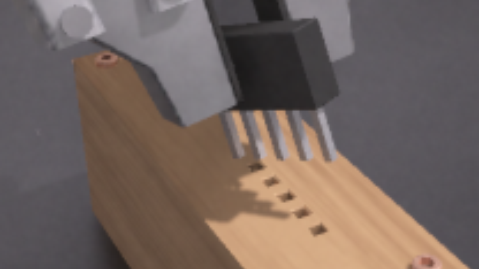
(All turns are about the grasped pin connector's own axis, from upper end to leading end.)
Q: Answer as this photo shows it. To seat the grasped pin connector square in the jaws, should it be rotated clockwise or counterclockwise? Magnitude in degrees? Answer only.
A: 23 degrees clockwise
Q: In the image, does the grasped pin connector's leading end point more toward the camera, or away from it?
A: Away
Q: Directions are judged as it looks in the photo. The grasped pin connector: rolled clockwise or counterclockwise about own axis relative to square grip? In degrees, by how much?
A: 23 degrees counterclockwise
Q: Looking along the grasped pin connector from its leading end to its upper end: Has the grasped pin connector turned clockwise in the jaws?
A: Yes
